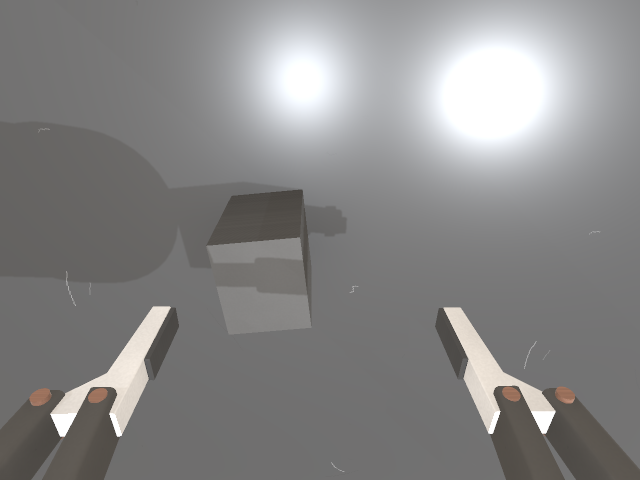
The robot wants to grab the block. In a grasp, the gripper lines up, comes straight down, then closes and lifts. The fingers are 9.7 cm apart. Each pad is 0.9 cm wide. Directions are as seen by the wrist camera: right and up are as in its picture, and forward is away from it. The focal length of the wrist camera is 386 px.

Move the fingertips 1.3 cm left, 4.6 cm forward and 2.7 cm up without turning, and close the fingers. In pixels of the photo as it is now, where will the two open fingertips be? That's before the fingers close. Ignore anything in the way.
(185, 242) and (382, 243)

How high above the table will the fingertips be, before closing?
2.0 cm

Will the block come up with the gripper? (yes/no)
yes

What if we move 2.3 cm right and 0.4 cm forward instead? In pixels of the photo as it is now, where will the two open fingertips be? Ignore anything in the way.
(241, 314) and (492, 314)

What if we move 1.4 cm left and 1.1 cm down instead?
(141, 347) and (400, 347)

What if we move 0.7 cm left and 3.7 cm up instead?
(159, 215) and (418, 218)

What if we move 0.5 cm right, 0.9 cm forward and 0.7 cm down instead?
(198, 329) and (441, 329)
